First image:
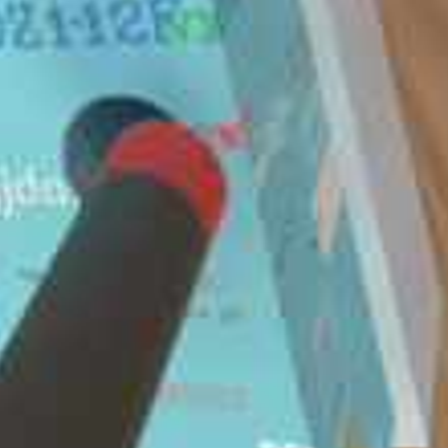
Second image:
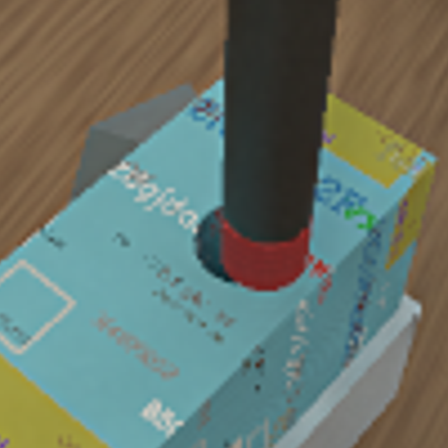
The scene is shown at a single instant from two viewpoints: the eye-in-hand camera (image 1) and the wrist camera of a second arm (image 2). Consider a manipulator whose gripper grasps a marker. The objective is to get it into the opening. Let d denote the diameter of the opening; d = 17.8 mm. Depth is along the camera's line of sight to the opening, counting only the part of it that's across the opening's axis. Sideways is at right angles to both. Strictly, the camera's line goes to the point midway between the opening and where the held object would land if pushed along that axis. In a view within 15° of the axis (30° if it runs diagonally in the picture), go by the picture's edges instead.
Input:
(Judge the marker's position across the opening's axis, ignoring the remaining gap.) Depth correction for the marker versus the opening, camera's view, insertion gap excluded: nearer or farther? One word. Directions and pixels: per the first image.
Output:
farther
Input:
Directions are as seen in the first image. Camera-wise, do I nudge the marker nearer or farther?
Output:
farther
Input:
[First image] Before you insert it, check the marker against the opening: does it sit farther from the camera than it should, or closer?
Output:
Closer
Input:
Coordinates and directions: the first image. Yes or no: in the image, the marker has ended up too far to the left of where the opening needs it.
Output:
No
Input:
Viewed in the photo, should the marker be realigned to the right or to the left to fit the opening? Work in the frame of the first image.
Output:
Left
